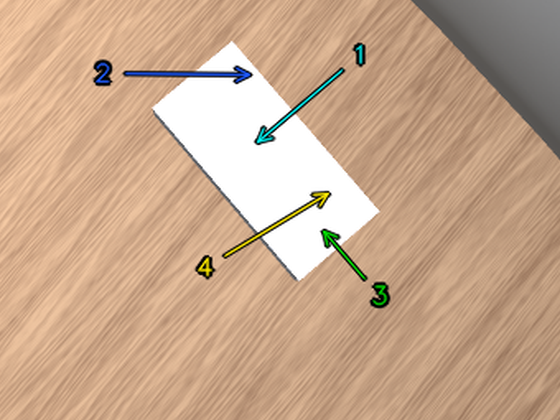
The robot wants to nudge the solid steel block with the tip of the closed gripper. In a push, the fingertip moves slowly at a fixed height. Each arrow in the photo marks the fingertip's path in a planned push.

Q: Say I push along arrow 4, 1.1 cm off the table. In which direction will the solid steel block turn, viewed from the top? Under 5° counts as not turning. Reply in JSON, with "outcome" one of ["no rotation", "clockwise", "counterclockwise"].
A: {"outcome": "counterclockwise"}
